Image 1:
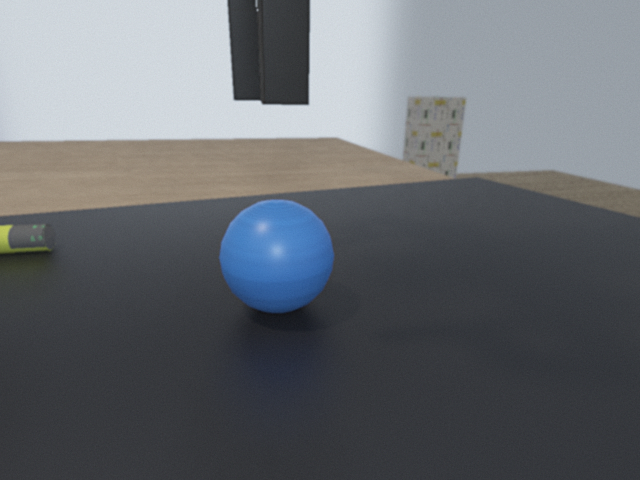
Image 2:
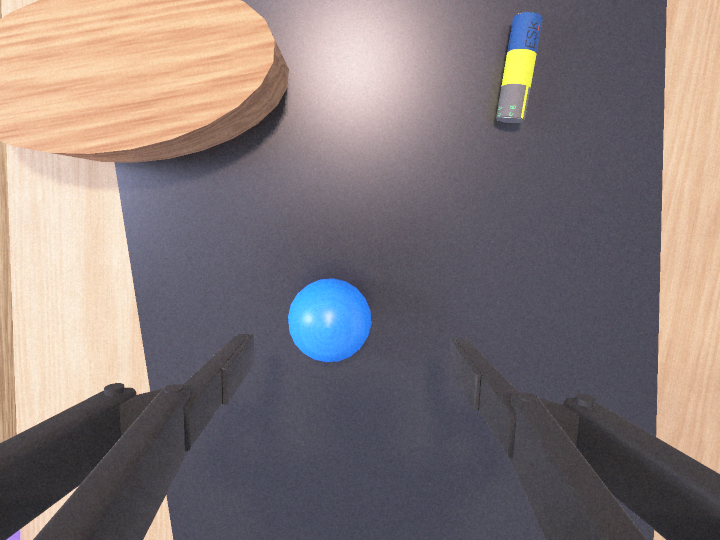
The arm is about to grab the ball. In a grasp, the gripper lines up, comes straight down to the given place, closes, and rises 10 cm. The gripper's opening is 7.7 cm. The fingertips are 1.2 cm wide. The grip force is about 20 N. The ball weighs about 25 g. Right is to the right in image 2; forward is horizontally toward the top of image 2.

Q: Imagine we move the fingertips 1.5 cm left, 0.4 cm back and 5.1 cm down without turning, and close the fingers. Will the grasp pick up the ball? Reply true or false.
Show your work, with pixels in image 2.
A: Open fingertips: (248, 322) and (398, 326)
Their height above the table: 2.6 cm
Way in: clear.
The fingers overlap it by 1.7 cm from their tips.
Width at the pads: 4.1 cm
Once gripped, the pads press on it about 10° from head-on.
Weight: about 25 g
Center of mass: (329, 319), 0.2 cm horizontally from the middle of where it's gripped
The pads can hold that.
Answer: true

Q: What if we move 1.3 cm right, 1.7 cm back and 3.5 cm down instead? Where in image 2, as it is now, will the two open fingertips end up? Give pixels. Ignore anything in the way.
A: (300, 358) and (460, 362)

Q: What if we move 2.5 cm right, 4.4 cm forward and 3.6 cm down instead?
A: (323, 230) and (489, 235)
